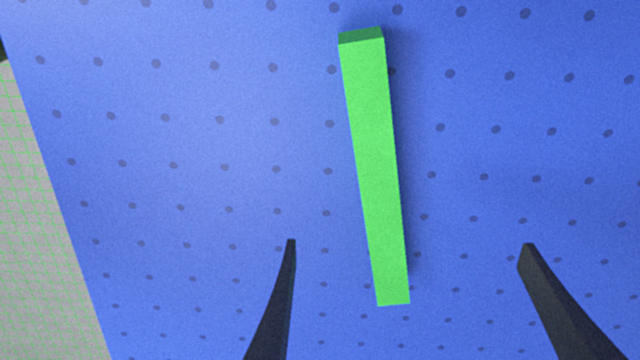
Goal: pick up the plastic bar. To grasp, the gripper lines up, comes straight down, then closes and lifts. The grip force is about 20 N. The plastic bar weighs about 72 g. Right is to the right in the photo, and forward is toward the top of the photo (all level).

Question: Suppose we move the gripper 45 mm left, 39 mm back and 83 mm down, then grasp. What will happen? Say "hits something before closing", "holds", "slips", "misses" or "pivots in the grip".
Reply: hits something before closing

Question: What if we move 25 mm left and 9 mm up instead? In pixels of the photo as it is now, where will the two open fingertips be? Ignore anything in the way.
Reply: [225, 265] and [457, 269]

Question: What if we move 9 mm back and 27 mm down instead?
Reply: [301, 226] and [492, 229]
